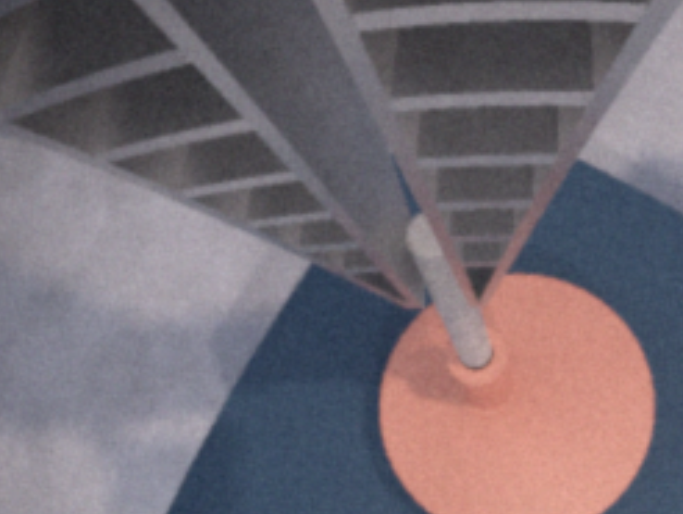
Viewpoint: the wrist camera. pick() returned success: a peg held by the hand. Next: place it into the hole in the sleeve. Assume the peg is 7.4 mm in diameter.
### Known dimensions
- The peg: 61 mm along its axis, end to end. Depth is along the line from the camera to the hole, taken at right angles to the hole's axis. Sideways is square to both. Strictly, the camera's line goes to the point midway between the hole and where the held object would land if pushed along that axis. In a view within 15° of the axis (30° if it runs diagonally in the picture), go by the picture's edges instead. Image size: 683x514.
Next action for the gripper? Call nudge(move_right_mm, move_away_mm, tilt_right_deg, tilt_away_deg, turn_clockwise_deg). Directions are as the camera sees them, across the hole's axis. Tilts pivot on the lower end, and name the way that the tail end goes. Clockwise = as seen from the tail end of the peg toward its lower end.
nudge(0.0, -0.1, 0, 0, 0)

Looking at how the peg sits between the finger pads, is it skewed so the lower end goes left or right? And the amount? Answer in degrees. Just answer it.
0 degrees
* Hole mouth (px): [476, 353]
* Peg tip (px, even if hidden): [475, 352]
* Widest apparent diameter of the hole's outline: 35 px
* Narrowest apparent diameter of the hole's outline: 33 px
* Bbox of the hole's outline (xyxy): [458, 337, 493, 370]
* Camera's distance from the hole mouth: 15.5 cm
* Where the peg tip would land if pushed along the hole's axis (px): [476, 353]
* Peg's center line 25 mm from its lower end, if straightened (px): [462, 315]
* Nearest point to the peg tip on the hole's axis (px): [475, 352]
